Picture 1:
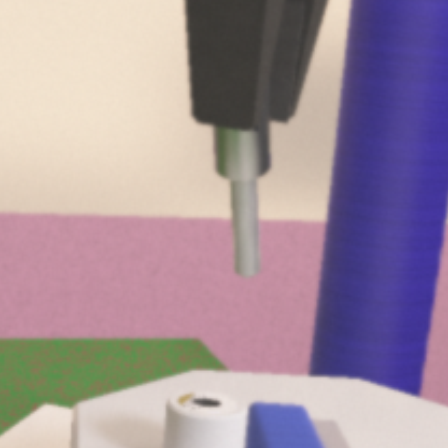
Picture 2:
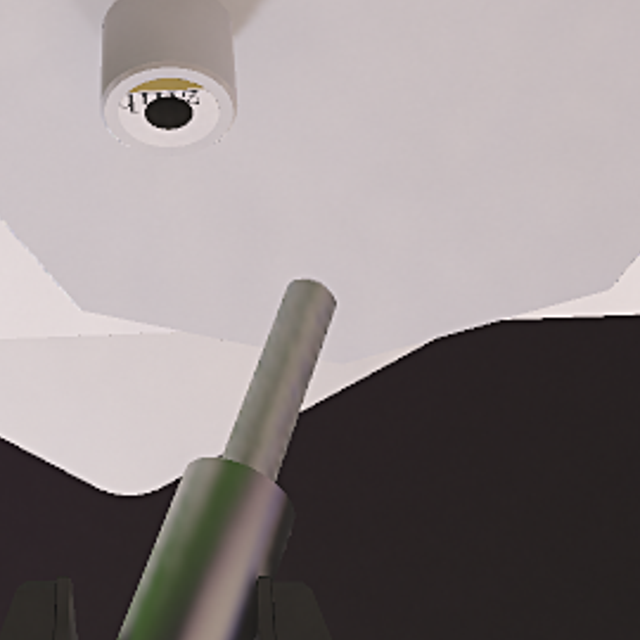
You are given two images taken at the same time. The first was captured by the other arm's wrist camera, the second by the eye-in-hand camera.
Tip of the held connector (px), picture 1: [247, 272]
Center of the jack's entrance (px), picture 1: [207, 402]
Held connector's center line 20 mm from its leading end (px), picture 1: [242, 154]
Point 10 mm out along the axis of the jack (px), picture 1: [213, 338]
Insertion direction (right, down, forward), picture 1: [-0.08, 0.95, 0.31]
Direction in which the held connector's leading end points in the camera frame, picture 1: [0.08, 0.79, 0.61]
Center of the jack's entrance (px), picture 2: [168, 112]
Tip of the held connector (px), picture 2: [313, 291]
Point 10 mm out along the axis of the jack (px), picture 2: [170, 204]
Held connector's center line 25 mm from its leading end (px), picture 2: [204, 590]
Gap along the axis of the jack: 18 mm
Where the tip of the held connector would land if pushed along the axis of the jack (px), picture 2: [294, 117]
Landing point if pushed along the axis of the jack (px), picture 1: [236, 384]
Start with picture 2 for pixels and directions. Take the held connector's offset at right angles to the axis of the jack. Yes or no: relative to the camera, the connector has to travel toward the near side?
Yes
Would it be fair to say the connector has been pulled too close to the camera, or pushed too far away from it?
pushed
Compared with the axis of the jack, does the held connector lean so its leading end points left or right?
Right
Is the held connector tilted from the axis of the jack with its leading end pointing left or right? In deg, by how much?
Right, 22 degrees
